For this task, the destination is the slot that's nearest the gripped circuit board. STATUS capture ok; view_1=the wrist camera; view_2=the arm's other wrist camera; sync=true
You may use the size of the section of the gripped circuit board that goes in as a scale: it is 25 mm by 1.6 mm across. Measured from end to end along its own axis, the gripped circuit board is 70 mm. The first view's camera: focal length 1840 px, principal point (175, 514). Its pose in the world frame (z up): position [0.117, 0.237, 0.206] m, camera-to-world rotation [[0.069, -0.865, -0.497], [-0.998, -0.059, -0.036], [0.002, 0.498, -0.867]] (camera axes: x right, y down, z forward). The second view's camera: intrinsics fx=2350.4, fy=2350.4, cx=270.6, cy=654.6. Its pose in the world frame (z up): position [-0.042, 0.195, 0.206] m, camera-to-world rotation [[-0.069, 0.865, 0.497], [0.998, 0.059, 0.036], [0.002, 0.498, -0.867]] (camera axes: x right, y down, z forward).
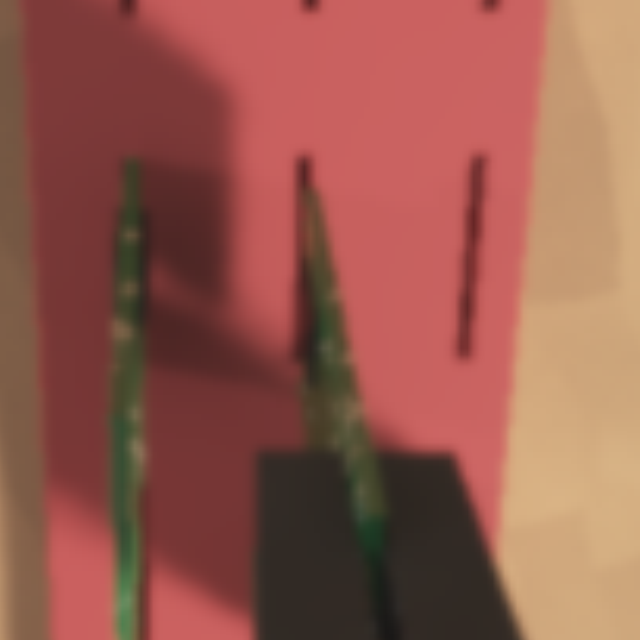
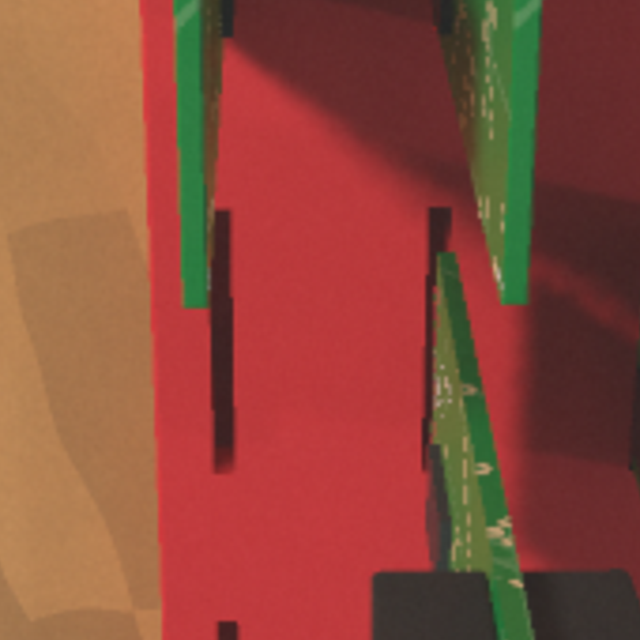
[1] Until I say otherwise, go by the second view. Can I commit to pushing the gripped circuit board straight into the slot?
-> Yes. It's lined up and straight, so push it straight in.
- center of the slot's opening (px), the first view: (302, 262)
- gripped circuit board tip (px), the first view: (309, 294)
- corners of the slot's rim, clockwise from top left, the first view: (296, 155), (315, 154), (308, 362), (291, 362)
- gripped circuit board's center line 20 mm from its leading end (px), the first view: (322, 373)
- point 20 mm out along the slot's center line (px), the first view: (314, 334)
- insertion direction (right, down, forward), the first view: [0.00, -0.50, 0.87]
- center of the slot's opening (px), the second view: (436, 343)
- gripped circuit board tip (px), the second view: (442, 388)
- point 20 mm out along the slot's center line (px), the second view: (451, 436)
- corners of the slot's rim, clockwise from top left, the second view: (428, 207), (451, 207), (443, 471), (421, 471)
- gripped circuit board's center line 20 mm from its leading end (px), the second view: (458, 488)
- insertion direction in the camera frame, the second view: [0.00, -0.50, 0.87]
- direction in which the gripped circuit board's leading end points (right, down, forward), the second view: [0.00, -0.49, 0.87]
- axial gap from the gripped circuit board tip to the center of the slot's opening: 10 mm
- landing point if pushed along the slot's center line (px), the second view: (435, 345)
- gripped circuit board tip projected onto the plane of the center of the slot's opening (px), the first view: (303, 260)
